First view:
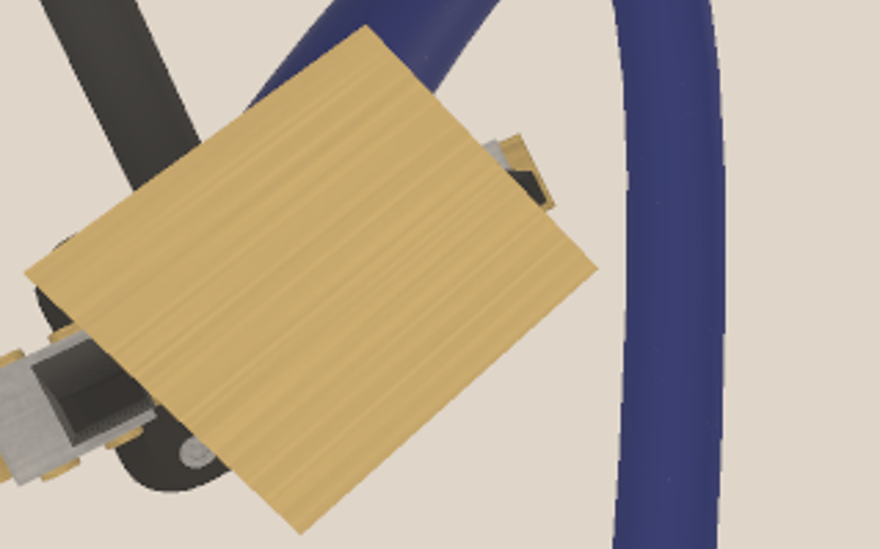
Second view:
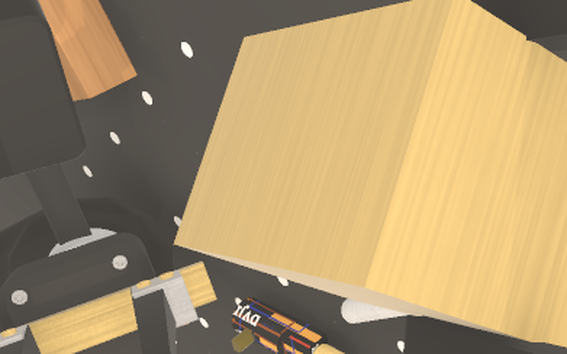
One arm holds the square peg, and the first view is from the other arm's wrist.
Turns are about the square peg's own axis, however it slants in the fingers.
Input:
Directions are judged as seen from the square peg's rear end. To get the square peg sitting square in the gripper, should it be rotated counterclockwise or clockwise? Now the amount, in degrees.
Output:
counterclockwise, 15°
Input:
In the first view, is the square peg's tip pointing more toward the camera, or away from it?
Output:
toward
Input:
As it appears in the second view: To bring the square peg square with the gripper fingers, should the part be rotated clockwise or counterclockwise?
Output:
counterclockwise
